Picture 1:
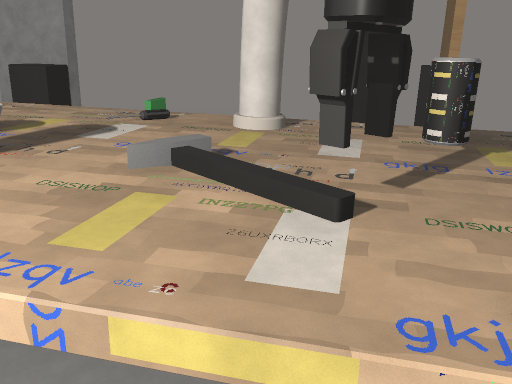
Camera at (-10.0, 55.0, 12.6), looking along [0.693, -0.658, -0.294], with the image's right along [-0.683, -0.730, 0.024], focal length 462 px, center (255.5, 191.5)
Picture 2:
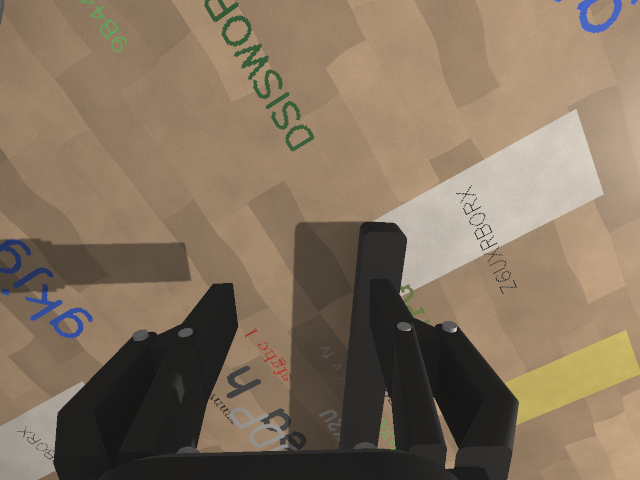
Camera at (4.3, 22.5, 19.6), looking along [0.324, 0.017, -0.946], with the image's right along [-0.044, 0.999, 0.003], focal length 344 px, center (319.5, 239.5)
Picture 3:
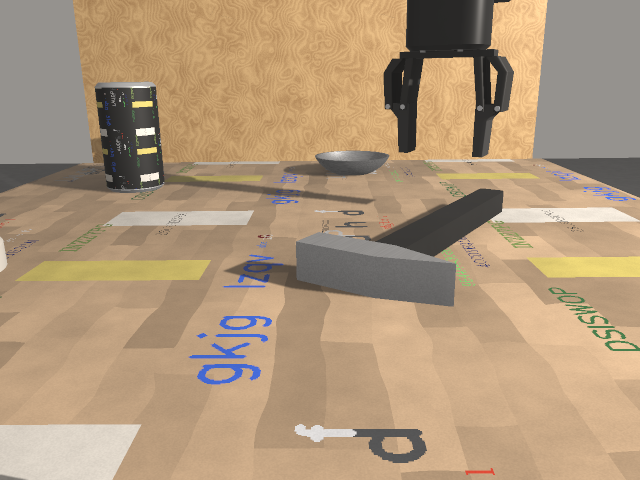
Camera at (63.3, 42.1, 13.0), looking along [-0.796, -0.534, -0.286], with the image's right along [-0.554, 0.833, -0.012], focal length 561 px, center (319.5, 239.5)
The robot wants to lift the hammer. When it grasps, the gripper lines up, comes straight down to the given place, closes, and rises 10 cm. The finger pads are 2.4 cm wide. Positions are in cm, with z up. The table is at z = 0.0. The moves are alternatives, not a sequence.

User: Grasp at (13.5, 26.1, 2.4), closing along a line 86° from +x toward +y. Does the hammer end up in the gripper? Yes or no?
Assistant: No

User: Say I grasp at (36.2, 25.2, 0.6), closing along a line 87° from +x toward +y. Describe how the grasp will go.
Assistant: A finger hits the hammer on the way in.
